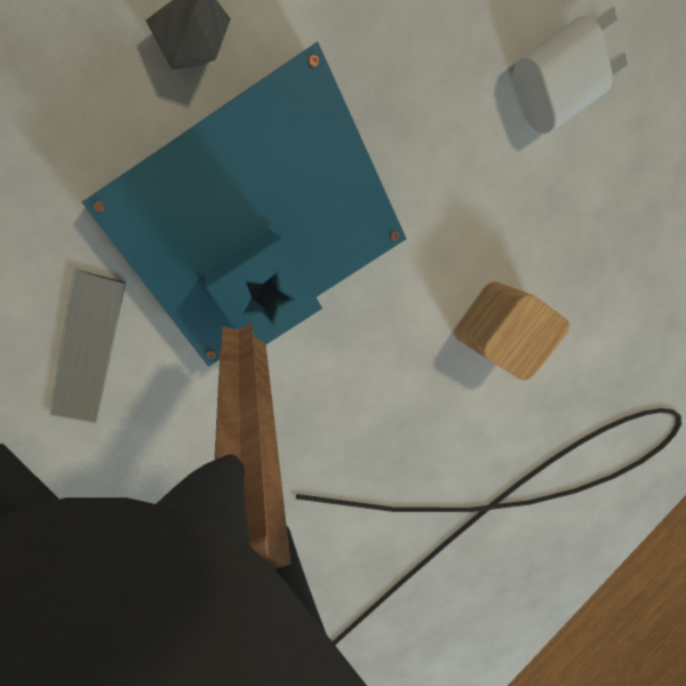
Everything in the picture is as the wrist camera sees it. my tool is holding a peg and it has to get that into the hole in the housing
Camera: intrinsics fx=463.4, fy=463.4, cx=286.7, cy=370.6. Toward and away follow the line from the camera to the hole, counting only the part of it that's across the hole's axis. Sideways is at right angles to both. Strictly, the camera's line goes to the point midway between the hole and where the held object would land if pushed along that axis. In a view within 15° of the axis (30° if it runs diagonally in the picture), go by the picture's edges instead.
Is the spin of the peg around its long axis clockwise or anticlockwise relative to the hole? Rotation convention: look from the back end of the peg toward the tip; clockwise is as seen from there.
clockwise
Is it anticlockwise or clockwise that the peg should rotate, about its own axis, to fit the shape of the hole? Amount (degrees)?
3° anticlockwise
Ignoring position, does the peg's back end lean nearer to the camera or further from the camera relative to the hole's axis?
further
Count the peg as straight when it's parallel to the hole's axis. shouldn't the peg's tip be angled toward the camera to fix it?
no
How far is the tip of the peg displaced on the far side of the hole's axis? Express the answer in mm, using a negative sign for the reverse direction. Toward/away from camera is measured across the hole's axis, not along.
8
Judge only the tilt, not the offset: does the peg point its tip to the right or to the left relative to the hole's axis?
right
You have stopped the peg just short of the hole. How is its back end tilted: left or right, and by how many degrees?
Left, 8°
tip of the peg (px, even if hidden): [241, 341]
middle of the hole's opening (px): [266, 298]
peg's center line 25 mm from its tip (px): [242, 373]
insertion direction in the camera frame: [-0.19, -0.39, 0.90]
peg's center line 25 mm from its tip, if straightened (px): [248, 363]
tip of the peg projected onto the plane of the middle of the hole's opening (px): [237, 329]
